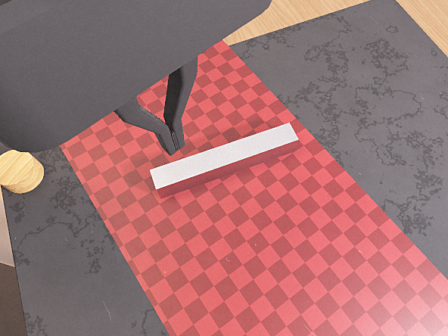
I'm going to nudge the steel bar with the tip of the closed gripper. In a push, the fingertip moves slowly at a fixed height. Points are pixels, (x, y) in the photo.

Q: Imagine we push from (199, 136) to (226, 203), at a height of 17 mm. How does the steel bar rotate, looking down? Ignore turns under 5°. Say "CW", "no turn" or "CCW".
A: CCW
